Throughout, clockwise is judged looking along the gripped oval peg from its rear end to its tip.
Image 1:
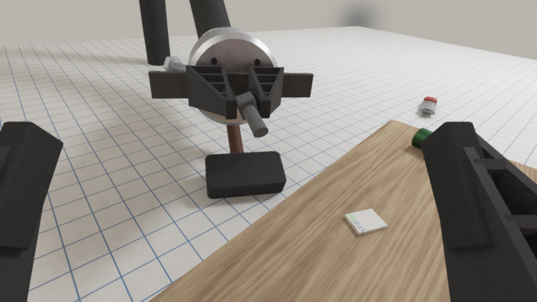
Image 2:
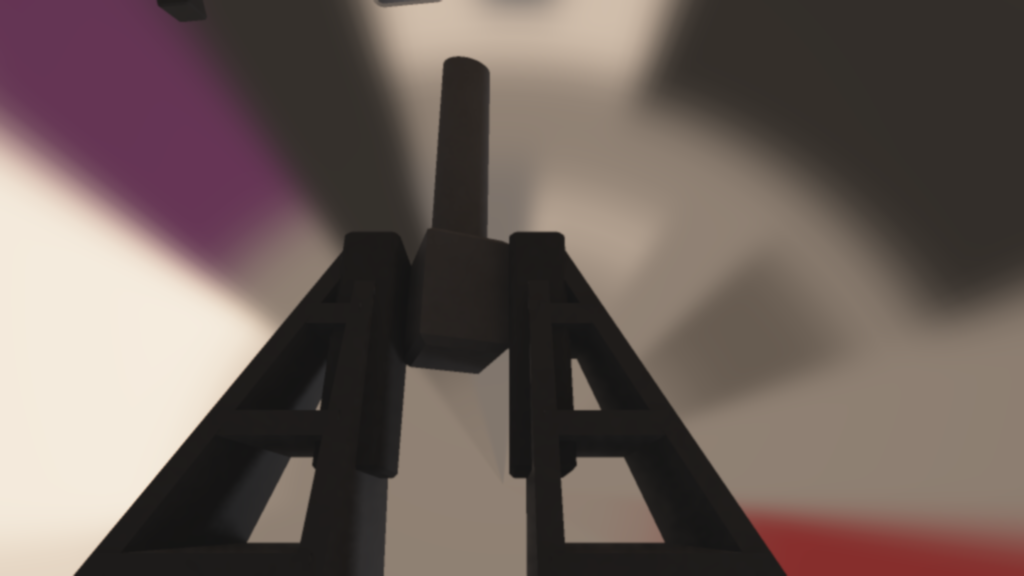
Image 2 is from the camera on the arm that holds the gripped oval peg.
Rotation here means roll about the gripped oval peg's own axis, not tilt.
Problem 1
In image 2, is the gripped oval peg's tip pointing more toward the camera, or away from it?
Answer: Away
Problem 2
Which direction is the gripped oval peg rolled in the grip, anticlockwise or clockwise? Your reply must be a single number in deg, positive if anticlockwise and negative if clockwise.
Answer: -20.6
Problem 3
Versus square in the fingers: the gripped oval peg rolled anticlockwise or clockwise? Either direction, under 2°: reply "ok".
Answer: Clockwise
